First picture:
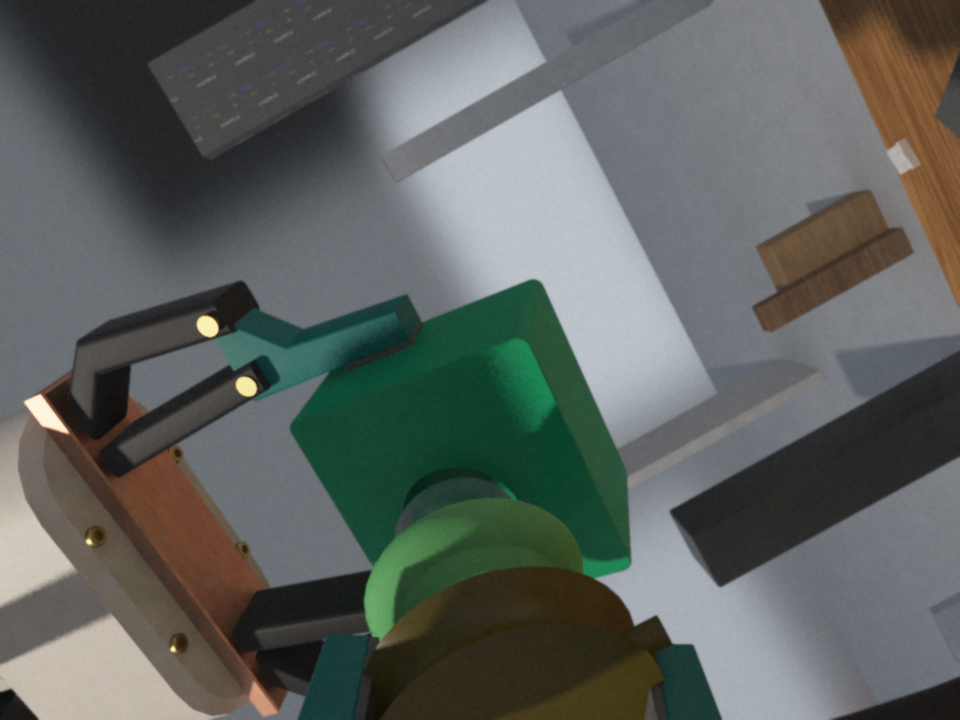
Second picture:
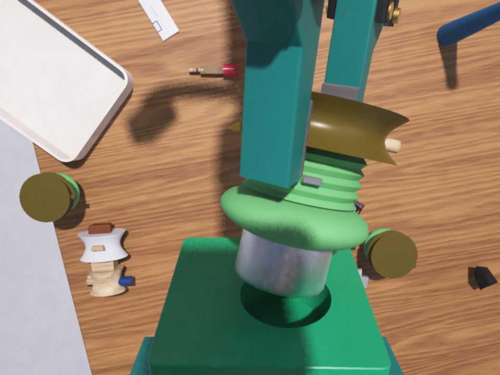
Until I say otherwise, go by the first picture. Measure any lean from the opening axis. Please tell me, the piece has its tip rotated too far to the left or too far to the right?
Too far to the left.

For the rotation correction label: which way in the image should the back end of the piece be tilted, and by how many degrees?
Left, 22°

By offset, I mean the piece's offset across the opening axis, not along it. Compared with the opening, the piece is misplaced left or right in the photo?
Left

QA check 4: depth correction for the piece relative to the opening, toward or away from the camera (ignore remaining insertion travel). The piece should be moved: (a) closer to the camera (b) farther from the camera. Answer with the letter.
b

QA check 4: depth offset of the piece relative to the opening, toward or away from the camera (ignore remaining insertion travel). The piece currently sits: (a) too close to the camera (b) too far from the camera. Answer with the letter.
a

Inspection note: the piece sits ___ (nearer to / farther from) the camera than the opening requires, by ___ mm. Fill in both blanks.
Nearer to, 1.8 mm
